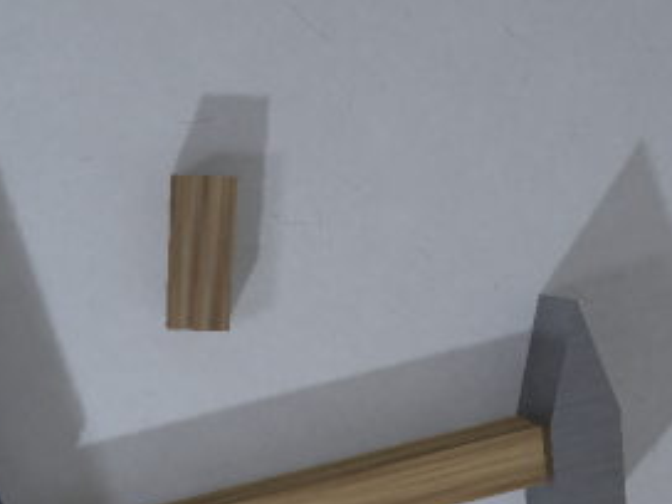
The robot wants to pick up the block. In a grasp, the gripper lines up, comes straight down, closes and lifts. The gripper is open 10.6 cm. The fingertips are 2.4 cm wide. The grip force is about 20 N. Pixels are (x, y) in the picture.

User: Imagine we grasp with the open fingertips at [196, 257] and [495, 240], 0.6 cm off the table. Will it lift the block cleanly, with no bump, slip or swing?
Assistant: No.
